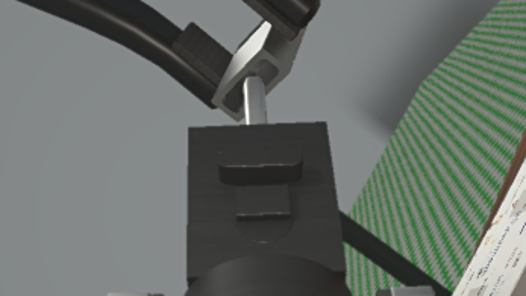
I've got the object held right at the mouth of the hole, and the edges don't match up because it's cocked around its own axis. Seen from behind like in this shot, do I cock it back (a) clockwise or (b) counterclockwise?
a
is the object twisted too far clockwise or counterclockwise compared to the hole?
counterclockwise
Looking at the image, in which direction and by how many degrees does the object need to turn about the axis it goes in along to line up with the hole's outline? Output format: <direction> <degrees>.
clockwise 38
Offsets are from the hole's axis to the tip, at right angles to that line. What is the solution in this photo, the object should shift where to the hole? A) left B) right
A
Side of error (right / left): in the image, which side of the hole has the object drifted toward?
Right
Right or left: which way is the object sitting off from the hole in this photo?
right
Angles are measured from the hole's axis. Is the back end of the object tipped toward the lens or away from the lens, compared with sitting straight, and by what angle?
Away from the lens, 5°
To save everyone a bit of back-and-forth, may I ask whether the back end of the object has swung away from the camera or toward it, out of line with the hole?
Away
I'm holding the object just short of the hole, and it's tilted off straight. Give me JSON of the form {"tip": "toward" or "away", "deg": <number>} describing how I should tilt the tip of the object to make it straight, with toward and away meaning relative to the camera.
{"tip": "away", "deg": 5}
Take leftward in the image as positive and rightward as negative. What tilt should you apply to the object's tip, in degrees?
-18°
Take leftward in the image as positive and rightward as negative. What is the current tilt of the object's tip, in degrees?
18°
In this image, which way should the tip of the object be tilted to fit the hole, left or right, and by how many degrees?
Right, 18 degrees
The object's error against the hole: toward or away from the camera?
Toward
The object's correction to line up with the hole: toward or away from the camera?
Away
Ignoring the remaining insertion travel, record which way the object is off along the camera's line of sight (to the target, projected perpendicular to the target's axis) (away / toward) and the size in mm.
Toward, 5 mm
